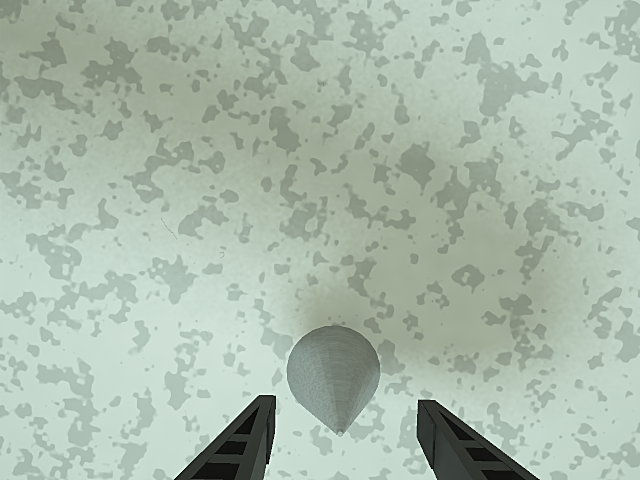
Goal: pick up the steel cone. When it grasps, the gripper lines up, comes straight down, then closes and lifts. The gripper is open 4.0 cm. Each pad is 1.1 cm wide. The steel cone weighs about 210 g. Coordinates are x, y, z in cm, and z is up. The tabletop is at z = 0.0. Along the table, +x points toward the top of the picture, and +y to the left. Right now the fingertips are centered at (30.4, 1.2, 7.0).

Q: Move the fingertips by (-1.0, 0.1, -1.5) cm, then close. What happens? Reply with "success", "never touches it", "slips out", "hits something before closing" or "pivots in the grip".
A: never touches it

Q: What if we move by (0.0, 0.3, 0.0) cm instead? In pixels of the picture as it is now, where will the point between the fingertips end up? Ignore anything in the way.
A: (334, 416)

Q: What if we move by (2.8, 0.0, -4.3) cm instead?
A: (338, 290)

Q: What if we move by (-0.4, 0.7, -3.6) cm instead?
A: (319, 378)

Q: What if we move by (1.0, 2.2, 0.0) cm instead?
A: (267, 382)

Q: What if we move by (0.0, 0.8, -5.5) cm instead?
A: (317, 351)

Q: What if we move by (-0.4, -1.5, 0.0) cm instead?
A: (398, 430)
